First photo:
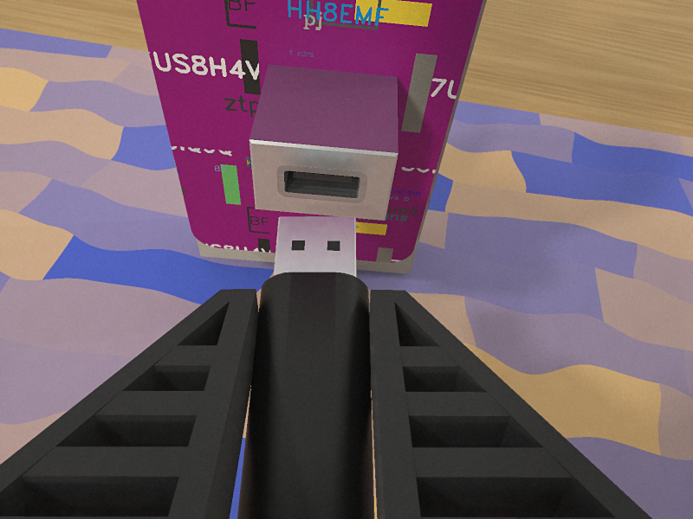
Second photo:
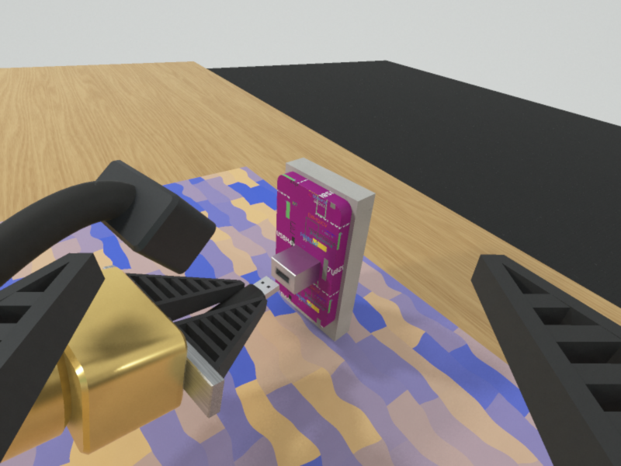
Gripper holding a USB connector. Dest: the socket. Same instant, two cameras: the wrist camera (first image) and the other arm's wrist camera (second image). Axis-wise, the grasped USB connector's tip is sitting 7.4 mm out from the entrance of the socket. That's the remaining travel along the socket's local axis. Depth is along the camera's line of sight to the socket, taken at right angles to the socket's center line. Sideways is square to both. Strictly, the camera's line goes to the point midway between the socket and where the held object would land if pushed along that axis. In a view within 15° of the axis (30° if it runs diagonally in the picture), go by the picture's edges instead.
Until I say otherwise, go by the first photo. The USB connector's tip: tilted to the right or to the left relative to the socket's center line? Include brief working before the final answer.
Tip at [317, 224]
30 mm back along its center line: [310, 411]
If it were straight, that would be at [297, 404]
The difference has a component of 14.2 px to the right
At about 7.98 px/mm, that's 14.2 / 7.98 = 1.8 mm
Its tail end leans asin(1.8 / 30) = 3° that way, so its tip points to the left
=> left
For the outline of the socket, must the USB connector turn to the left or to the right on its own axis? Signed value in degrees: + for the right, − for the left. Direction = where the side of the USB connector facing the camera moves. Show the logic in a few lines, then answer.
Across its tip, its midline runs from [279, 224] to [355, 224]
Matched to the socket, that would run from [279, 222] to [355, 226]
So it's rolled about 4° to the left
=> +4
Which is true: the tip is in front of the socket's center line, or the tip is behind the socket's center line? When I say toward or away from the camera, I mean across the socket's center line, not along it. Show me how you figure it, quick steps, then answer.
The first photo: tip at [317, 224], socket at [321, 184]
The second photo: tip at [273, 282], socket at [282, 275]
Let g be the gap along the axis, d the offset away from the first photo's camera, and s the offset to the right in the first photo
s ≈ 0.1 mm
In the first photo it looks 6.3 mm out along the axis: 0.7 g + 0.72 d = 6.3
In the second photo it looks 1.1 mm across the axis (down is positive): 0.62 d + 0.79 s = 1.1
Solving: g = 7.3 mm, d = 1.6 mm
=> behind
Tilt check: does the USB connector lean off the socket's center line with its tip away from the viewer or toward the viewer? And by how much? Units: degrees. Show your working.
If it were straight, the USB connector would be seen about 48° from end-on
It's seen about 52° from end-on
Its tail end leans 52 - 48 = 4° away from the viewer, so its tip points toward the viewer
=> toward, 4°
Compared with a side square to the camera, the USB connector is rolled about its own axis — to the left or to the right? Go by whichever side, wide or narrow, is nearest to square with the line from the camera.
left
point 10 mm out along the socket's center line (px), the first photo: [316, 230]
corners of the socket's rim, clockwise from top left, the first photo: [284, 170], [360, 177], [357, 198], [284, 191]
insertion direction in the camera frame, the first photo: [0.05, -0.79, 0.62]
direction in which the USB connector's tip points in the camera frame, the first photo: [0.00, -0.83, 0.56]
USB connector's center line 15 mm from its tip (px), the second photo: [253, 295]
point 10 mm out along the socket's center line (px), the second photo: [269, 282]
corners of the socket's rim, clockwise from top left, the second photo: [276, 267], [289, 277], [288, 283], [276, 273]
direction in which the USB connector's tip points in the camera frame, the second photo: [0.69, -0.43, 0.58]
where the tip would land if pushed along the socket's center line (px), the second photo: [282, 277]
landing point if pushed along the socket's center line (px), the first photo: [321, 191]
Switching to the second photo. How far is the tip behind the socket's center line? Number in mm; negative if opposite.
+1.2
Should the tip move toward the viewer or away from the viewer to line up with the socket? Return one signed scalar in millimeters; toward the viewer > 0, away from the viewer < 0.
+1.2
